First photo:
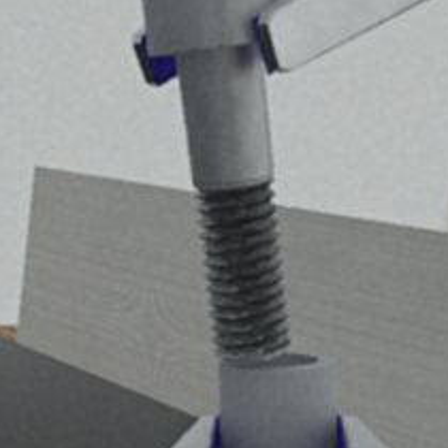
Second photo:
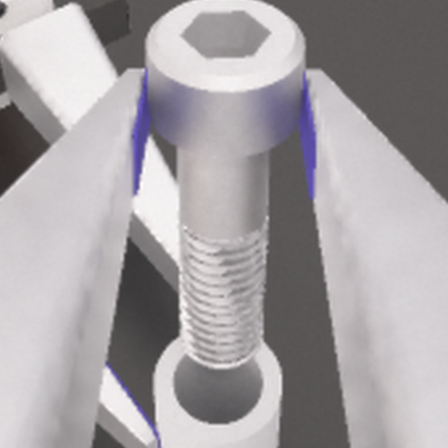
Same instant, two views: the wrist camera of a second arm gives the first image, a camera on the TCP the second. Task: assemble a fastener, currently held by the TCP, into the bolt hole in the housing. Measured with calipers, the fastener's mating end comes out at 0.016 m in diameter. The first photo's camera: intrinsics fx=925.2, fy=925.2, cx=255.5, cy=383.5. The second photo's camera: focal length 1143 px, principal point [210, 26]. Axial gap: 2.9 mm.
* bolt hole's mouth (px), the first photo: [278, 359]
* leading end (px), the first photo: [253, 350]
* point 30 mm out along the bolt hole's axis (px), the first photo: [277, 210]
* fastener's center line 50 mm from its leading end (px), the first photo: [222, 86]
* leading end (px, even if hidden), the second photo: [221, 337]
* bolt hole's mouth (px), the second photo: [218, 381]
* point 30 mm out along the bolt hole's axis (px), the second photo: [218, 293]
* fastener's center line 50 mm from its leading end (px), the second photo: [224, 137]
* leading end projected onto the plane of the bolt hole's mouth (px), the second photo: [221, 345]
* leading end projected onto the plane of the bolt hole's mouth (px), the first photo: [253, 365]

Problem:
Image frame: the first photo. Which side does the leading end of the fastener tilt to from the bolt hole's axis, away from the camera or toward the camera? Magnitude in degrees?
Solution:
away, 8 deg

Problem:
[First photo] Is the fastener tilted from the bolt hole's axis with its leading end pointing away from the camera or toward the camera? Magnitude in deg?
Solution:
away, 8 deg

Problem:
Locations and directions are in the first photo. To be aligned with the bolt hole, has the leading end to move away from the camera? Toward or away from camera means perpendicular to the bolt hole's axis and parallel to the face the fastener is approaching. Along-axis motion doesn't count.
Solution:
yes

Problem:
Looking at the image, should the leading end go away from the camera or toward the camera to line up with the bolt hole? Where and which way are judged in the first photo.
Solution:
away

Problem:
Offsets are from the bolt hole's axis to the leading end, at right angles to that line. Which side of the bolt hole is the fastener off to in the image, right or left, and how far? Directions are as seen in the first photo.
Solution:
Left, 5.0 mm

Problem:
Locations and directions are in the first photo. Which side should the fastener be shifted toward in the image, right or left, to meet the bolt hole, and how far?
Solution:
Right, 5.0 mm

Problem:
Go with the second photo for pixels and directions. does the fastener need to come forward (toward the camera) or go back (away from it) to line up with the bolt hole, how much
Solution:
forward, 7.7 mm

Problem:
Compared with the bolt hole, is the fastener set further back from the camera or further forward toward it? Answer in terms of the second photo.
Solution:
Further back

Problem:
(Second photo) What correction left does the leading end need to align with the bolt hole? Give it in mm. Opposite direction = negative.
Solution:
0.6
